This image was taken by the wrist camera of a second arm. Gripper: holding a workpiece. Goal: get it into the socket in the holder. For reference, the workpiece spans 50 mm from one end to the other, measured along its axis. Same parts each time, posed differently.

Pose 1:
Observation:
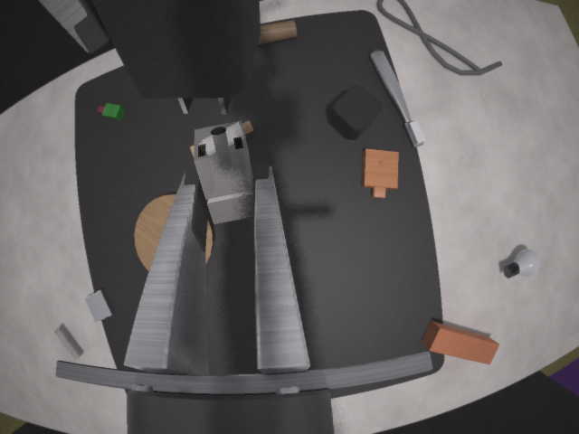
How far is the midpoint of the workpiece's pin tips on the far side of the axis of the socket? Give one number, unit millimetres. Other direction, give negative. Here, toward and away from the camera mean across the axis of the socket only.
2

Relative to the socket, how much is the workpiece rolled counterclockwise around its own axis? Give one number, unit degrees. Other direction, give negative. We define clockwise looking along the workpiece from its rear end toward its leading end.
-18

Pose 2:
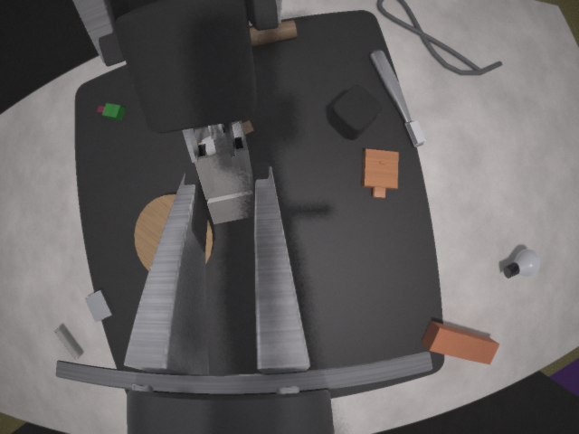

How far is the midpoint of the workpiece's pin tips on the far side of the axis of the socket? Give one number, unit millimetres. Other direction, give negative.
-5

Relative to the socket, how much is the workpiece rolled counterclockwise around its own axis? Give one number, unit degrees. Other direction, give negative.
-8

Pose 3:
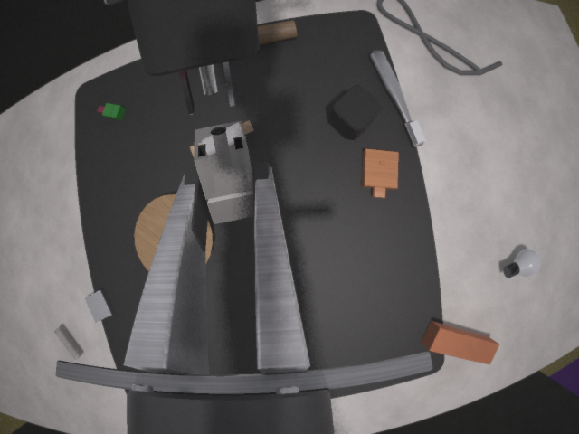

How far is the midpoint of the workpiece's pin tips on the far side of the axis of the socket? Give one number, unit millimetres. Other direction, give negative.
0

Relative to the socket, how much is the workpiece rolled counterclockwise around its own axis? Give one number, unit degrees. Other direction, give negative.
0

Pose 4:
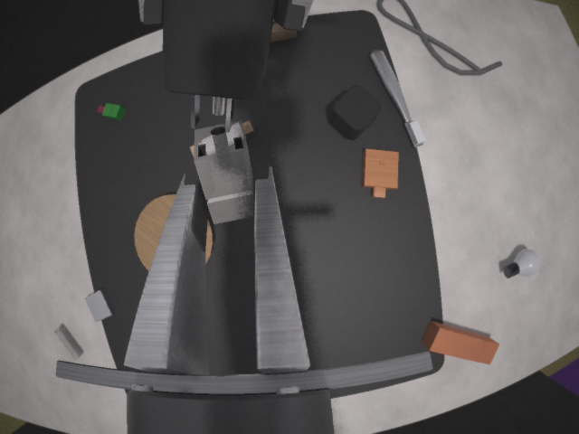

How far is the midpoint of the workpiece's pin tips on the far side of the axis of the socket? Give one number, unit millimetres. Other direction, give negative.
11

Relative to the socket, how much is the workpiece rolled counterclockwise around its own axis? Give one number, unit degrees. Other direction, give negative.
-15

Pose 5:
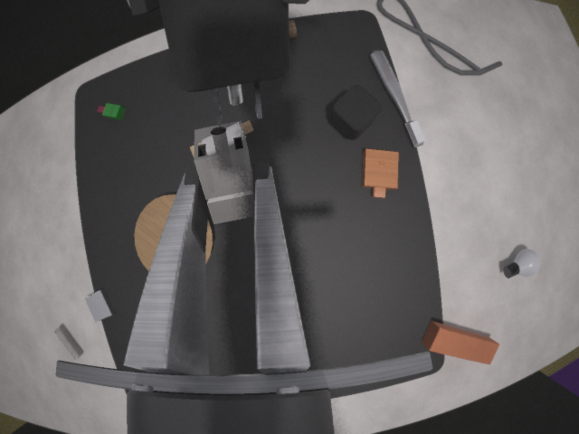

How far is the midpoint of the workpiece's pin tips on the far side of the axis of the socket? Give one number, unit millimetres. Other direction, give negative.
0

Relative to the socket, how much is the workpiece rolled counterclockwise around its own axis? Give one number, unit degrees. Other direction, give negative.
-1

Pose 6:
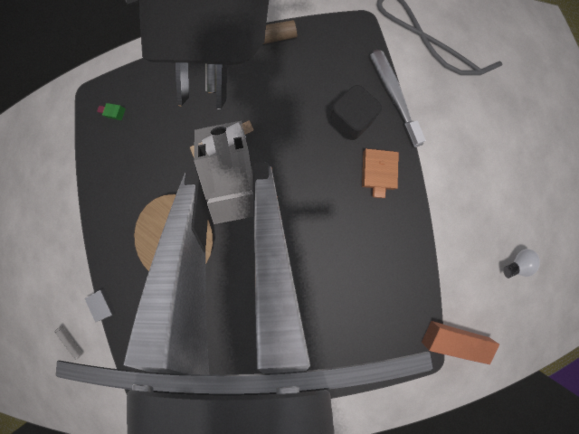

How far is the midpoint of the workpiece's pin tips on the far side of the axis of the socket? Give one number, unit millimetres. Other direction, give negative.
1

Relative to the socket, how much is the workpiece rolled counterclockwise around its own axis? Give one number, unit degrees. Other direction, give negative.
-18

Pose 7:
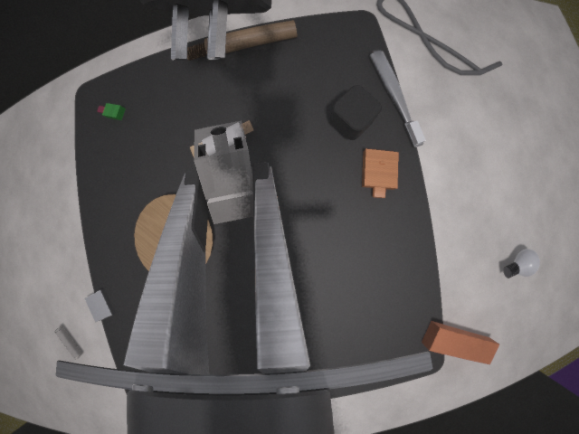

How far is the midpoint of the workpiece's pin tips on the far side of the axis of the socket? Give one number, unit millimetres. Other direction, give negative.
-2

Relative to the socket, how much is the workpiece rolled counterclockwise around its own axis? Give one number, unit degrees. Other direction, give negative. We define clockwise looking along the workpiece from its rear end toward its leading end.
-26

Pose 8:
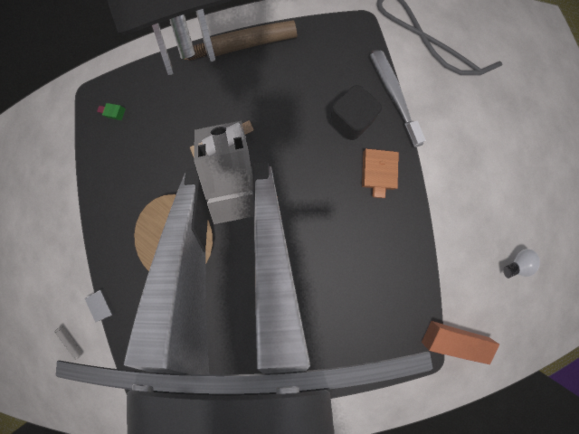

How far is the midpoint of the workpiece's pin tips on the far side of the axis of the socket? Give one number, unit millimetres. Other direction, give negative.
2

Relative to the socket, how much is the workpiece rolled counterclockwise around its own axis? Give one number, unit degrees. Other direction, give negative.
8
